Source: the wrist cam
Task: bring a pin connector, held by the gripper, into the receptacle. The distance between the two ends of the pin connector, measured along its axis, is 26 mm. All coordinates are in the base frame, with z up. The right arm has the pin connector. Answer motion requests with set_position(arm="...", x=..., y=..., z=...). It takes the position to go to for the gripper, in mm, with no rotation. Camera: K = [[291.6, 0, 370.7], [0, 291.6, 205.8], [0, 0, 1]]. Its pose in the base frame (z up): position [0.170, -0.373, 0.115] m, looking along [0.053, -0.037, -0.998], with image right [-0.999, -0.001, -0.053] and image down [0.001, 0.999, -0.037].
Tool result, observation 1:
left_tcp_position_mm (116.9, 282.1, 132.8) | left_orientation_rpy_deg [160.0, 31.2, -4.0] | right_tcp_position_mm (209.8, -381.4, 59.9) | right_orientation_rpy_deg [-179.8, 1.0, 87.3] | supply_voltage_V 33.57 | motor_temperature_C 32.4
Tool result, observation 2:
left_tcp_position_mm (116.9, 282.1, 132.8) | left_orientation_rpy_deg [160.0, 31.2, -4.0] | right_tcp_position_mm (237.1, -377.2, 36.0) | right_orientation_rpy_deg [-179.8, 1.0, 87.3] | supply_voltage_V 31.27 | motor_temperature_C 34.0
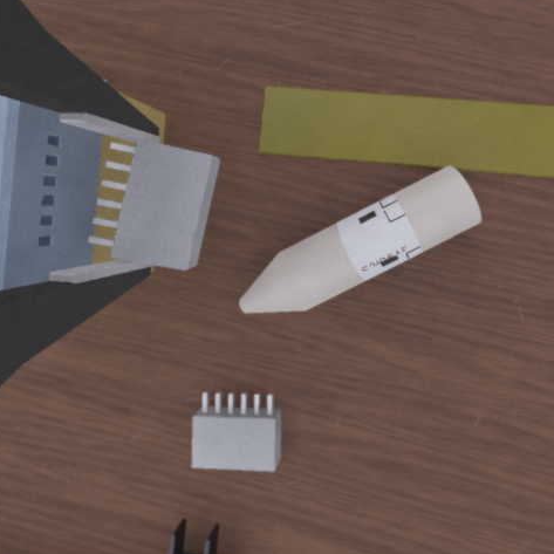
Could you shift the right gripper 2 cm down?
set_position(arm="right", x=237.1, y=-377.2, z=16.0)
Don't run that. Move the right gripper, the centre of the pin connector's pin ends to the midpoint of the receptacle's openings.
set_position(arm="right", x=245.9, y=-377.2, z=40.7)
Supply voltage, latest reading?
31.27 V
